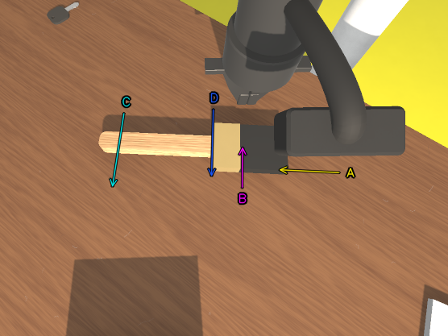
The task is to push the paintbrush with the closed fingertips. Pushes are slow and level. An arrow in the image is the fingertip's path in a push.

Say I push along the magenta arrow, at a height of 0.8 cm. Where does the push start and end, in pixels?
From (242, 187) to (242, 148)

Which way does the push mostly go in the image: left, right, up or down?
up

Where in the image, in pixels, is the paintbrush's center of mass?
(211, 146)

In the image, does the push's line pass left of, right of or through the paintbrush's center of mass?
Right of it

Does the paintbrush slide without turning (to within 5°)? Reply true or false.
false
